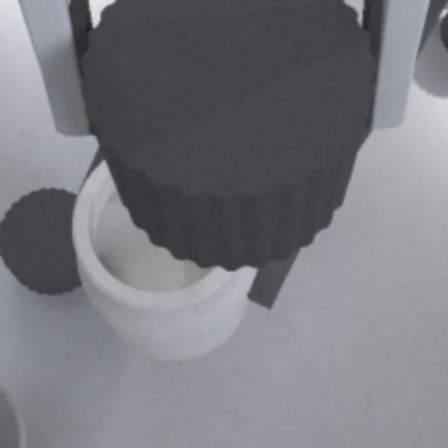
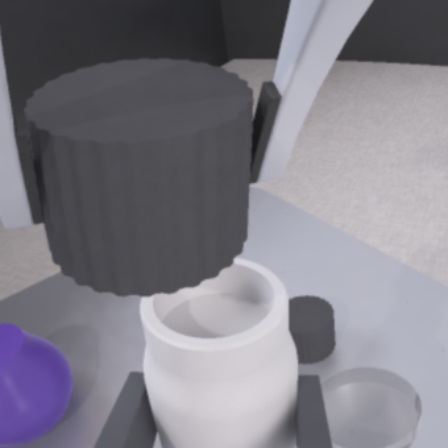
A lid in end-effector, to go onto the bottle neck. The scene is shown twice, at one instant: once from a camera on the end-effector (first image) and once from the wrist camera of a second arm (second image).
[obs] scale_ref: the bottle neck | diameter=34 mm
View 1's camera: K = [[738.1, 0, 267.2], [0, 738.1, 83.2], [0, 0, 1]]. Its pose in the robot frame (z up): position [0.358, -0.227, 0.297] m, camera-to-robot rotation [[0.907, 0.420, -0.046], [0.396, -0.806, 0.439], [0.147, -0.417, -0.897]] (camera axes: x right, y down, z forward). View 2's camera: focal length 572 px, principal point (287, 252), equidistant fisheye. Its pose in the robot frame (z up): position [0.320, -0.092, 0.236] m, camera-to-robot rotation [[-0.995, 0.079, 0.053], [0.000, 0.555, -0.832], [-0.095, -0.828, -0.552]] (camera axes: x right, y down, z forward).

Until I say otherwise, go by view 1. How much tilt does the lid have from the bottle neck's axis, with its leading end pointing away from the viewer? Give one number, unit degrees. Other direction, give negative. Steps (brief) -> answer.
If it were straight, the lid would be seen about 22° from end-on
It's seen about 26° from end-on
Its tail end leans 26 - 22 = 4° away from the viewer, so its leading end points toward the viewer
Final answer: -4
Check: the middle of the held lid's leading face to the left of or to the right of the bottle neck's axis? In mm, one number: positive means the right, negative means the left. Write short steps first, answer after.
Leading end at (233, 155), bottle neck at (162, 217)
Gap along the axis ≈ 23.1 mm
Pushed straight on, it lands at (231, 199)
Its miss has a component of 69.9 px to the right
Scale that way ≈ 5.26 px/mm
Offset = 69.9 / 5.26 = 13.3 mm
Final answer: +13.3
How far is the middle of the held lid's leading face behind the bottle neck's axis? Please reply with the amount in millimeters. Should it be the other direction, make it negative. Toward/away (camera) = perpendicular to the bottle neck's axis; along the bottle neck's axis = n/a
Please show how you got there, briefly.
View 1: leading end at (233, 155), bottle neck at (162, 217)
View 2: leading end at (147, 230), bottle neck at (213, 297)
Let g be the gap along the axis, d the offset away from view 1's camera, and s the offset to the right in view 1
s ≈ 13.3 mm
In view 1 it looks 7.2 mm out along the axis: 0.3 g + 0.94 d - 0.15 s = 7.2
In view 2 it looks 14.0 mm out along the axis: 0.79 g - 0.58 d - 0.22 s = 14.0
Solving: g = 23.2 mm, d = 2.4 mm
Final answer: +2.4
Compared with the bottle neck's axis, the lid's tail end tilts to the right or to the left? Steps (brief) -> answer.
Leading end at (233, 155)
20 mm back along its center line: (230, 93)
If it were straight, that would be at (236, 102)
The difference has a component of 5.2 px to the left
At about 7.05 px/mm, that's 5.2 / 7.05 = 0.7 mm
Its tail end leans asin(0.7 / 20) = 2° that way, so its leading end points to the right
Final answer: left
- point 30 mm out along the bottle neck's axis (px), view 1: (149, 160)
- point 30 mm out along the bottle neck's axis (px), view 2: (202, 177)
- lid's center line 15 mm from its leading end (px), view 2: (142, 162)
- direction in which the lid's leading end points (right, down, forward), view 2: [-0.07, 0.80, 0.60]
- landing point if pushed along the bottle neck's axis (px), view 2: (162, 321)
